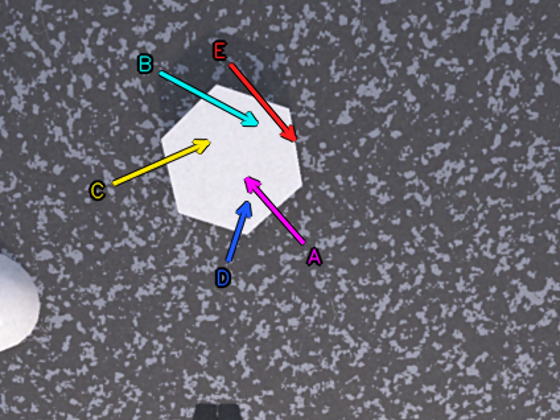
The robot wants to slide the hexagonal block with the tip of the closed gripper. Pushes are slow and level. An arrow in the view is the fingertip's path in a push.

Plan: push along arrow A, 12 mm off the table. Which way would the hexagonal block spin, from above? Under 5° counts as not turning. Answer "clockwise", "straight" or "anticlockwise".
straight
